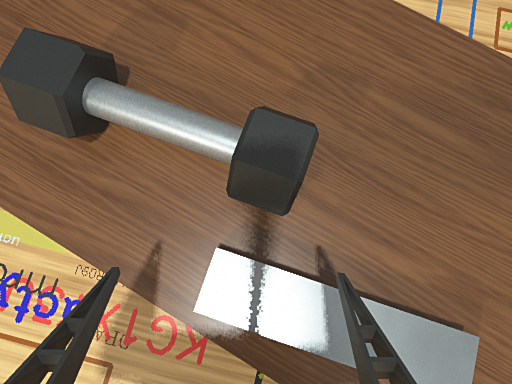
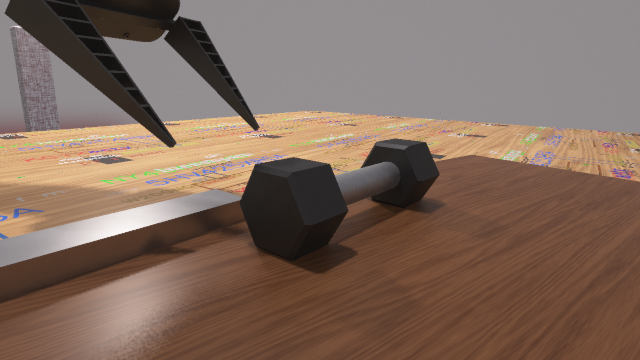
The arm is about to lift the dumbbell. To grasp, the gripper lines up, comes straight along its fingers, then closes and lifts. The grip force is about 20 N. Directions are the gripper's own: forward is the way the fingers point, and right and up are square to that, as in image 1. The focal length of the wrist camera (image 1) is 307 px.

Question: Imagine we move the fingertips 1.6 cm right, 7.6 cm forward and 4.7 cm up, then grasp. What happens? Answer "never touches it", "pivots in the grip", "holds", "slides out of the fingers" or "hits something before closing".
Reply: slides out of the fingers

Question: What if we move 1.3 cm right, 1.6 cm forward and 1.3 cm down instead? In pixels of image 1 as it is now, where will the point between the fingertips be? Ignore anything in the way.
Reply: [256, 265]

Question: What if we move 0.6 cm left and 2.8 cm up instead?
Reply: [211, 225]

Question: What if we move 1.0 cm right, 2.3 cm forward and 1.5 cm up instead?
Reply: [253, 216]

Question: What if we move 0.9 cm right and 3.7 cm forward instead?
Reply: [250, 221]

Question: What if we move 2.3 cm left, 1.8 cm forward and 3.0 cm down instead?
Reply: [190, 284]

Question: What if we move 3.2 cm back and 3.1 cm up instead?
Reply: [218, 283]

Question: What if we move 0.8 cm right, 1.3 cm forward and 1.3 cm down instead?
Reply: [246, 271]

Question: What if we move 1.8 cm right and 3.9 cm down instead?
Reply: [264, 325]
